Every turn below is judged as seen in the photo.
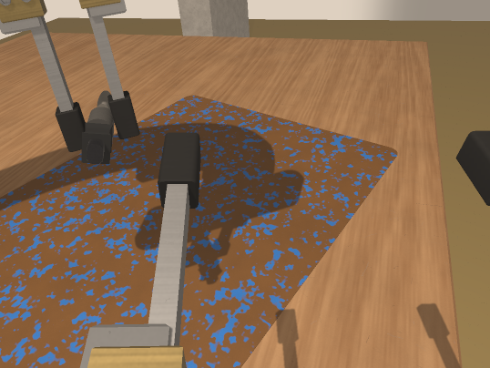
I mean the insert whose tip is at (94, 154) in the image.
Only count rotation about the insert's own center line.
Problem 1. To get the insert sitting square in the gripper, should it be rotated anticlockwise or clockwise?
anticlockwise
